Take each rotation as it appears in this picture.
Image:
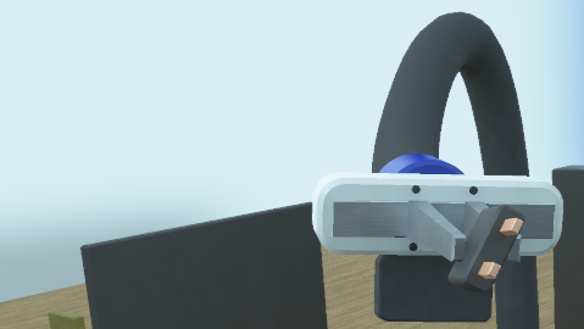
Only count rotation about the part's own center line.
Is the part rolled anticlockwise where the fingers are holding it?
no

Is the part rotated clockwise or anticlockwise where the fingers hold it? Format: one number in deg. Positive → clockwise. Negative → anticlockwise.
27
